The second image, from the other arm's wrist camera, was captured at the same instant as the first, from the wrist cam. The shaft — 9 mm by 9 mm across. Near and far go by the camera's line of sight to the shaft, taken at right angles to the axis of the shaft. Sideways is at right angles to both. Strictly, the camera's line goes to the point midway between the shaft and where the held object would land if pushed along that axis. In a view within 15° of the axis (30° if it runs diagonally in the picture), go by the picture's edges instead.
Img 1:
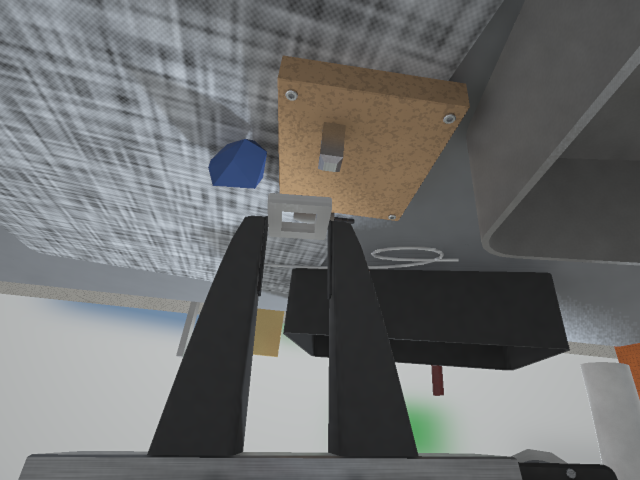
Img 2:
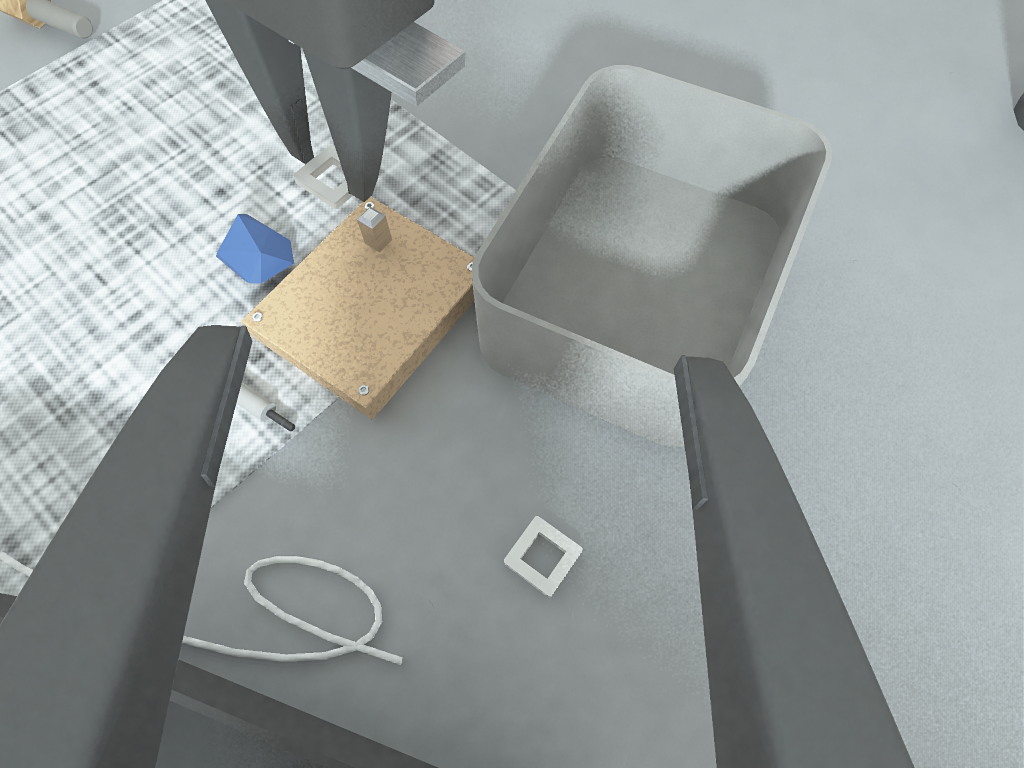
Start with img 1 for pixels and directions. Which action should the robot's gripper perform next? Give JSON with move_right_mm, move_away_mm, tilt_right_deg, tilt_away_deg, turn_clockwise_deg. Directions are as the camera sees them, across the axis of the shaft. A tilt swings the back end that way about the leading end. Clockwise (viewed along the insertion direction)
{"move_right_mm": 9.7, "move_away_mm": -5.1, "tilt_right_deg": -4, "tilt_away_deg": 4, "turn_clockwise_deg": 0}
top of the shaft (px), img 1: [329, 167]
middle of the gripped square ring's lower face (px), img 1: [298, 213]
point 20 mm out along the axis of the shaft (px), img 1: [325, 210]
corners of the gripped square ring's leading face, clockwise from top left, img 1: [268, 192], [332, 196], [324, 230], [269, 227]
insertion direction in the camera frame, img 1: [0.09, -0.89, 0.45]
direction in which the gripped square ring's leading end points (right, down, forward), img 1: [0.01, -0.86, 0.52]
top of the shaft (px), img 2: [370, 214]
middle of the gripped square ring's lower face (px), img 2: [334, 180]
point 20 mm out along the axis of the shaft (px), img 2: [360, 182]
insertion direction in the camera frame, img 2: [0.01, 0.43, 0.90]
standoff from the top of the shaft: 20 mm
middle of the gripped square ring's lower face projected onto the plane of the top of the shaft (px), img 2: [345, 212]
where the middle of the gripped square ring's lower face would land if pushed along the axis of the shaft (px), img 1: [304, 172]

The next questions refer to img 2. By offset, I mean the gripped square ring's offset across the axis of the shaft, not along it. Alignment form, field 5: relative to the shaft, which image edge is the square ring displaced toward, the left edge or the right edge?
Left edge

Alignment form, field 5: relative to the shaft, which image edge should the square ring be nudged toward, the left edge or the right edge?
Right edge
